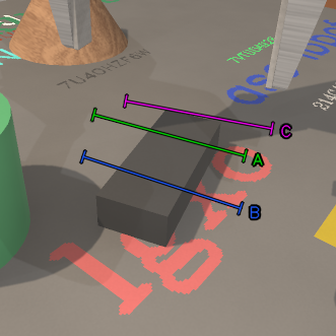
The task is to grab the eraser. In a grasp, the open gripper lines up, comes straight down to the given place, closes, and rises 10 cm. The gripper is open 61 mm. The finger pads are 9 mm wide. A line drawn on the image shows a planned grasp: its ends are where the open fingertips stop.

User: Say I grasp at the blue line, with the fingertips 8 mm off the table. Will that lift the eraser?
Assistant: Yes.
